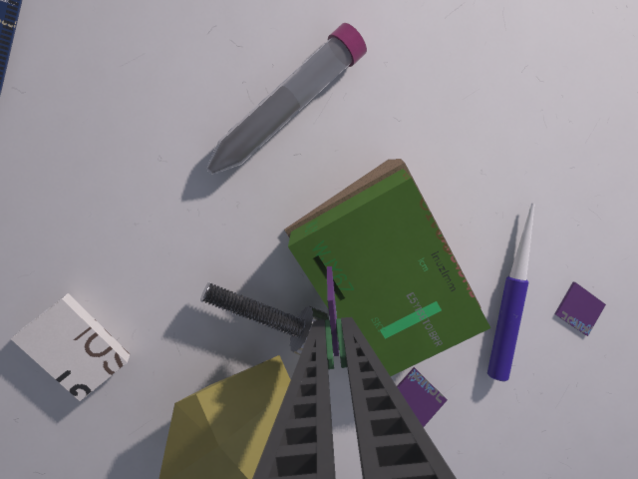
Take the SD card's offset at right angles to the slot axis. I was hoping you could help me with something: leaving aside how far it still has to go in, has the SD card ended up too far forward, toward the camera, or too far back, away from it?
back
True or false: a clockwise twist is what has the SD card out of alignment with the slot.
True
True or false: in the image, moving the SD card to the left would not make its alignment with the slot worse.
True
